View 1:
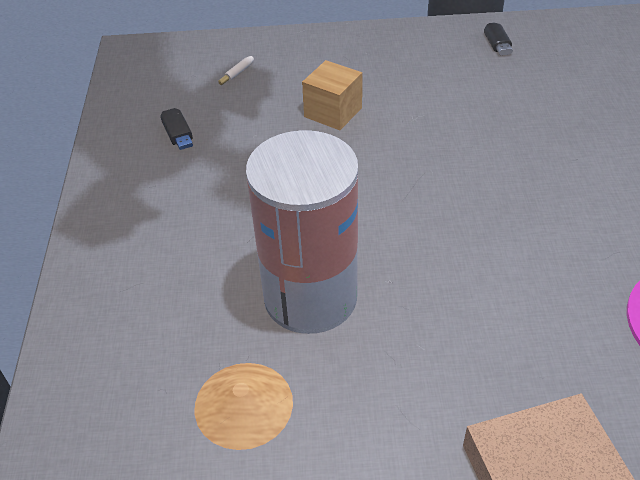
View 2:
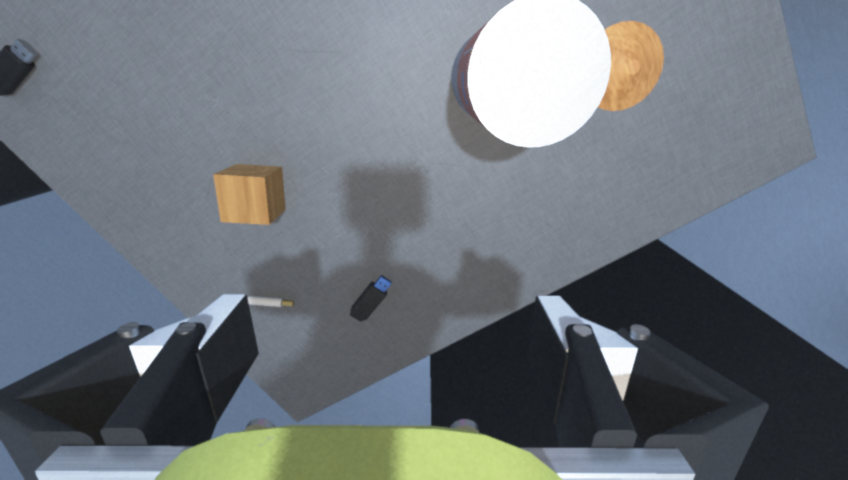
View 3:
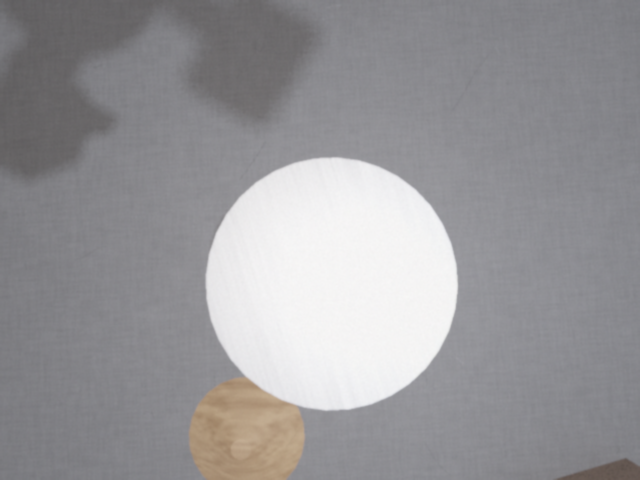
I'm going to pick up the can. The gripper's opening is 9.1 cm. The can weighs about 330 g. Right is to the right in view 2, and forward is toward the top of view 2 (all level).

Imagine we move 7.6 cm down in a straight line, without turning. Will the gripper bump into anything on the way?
No
